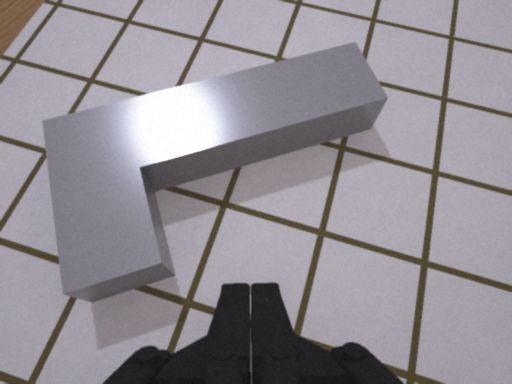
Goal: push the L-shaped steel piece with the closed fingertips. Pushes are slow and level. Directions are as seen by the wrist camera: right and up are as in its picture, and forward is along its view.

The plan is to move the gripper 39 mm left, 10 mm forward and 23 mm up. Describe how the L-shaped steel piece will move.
It slides, and turns clockwise by about 25° (seen from above).
